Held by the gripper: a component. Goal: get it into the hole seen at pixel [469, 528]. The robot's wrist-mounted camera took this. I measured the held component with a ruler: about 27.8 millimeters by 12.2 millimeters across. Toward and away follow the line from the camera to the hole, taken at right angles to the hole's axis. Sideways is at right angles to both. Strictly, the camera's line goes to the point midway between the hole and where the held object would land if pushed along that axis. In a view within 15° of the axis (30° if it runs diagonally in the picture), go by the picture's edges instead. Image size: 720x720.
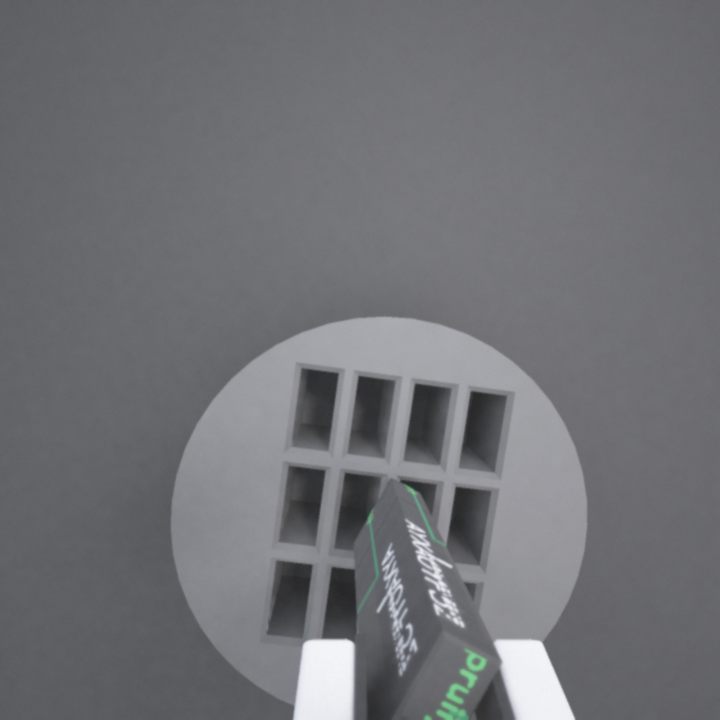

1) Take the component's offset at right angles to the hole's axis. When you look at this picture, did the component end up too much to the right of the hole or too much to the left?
left

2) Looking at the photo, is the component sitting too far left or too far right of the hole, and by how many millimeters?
Too far left, 26 mm

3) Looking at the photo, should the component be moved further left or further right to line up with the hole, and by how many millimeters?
Further right, 26 mm

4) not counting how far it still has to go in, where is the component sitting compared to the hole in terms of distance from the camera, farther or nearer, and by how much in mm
nearer, 18 mm

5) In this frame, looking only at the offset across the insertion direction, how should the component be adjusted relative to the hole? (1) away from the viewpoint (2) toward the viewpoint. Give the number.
1

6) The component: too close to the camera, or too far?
Too close

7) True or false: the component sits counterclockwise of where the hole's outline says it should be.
False.

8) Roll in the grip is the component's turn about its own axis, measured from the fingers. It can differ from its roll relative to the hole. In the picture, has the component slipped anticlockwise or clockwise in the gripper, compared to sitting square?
clockwise

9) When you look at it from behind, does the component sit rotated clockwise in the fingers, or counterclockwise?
clockwise
